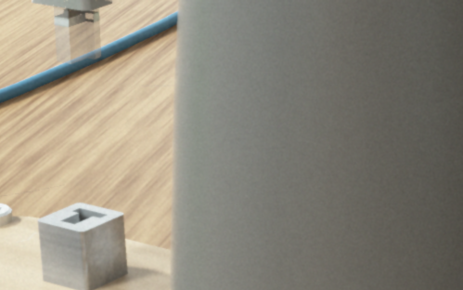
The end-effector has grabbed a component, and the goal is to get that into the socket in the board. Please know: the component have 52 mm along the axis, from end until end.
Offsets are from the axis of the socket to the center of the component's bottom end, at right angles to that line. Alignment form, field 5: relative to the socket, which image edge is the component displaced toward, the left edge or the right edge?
Right edge
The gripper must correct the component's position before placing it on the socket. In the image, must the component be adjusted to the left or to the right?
To the left
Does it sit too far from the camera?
Yes.
